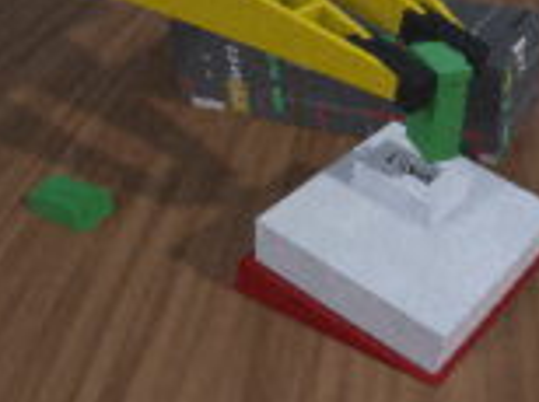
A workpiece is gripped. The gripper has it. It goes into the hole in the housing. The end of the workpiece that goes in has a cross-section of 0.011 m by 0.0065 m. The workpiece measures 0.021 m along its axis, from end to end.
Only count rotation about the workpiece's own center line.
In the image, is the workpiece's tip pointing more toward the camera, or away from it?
away
